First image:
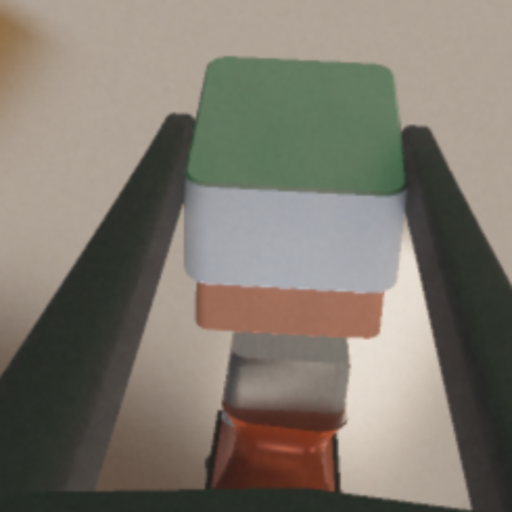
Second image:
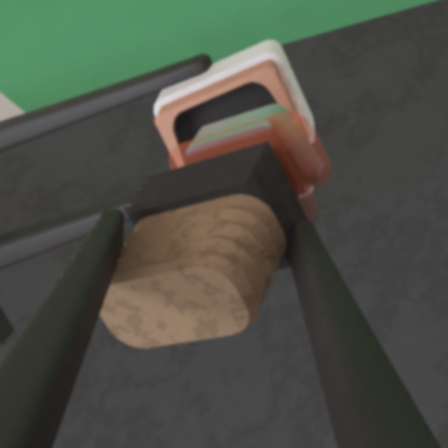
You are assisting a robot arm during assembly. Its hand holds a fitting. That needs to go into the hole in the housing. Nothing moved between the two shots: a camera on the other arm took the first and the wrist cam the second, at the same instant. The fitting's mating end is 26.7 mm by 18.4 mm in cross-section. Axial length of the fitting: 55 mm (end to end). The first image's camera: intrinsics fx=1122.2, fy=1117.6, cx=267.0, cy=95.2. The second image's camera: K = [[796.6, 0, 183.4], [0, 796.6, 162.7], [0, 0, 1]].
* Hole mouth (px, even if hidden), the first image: x=290, y=261
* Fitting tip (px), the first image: x=291, y=329
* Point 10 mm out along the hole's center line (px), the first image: x=287, y=316
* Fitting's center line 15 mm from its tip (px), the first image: x=280, y=417
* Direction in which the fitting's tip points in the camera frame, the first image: [0.12, -0.98, -0.18]
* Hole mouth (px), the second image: x=232, y=135
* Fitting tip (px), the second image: x=256, y=147
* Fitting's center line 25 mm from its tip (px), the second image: x=222, y=210
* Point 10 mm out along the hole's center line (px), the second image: x=229, y=149
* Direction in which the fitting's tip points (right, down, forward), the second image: [0.34, -0.52, 0.78]
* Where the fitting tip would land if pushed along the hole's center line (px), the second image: x=258, y=121
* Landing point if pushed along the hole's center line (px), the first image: x=297, y=232
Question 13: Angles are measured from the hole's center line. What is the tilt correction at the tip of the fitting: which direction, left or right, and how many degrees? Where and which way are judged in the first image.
Left, 4°
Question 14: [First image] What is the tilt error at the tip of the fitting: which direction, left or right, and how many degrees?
Right, 4°
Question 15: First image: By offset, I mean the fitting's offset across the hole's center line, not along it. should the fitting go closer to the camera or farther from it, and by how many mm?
closer to the camera, 8 mm
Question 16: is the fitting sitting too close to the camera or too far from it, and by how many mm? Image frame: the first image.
too far from the camera, 8 mm
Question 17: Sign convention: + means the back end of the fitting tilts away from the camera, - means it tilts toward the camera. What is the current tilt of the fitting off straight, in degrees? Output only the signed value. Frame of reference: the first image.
-18
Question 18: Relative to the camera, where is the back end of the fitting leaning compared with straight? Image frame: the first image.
Toward the camera
